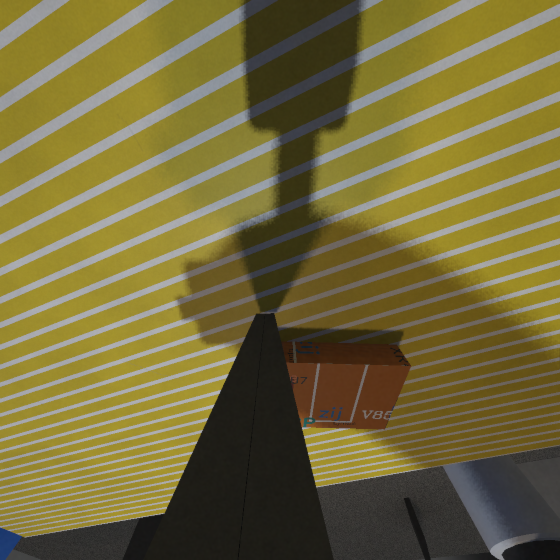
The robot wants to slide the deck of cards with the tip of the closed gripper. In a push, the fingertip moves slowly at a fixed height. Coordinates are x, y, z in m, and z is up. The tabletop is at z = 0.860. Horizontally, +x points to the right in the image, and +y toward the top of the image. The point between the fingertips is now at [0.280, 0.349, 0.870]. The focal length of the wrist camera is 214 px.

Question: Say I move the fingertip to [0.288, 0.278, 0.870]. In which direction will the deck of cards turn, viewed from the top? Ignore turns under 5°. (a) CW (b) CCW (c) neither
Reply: b

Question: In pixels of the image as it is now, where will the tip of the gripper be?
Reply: [281, 403]

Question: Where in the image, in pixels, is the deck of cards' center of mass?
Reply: [326, 387]
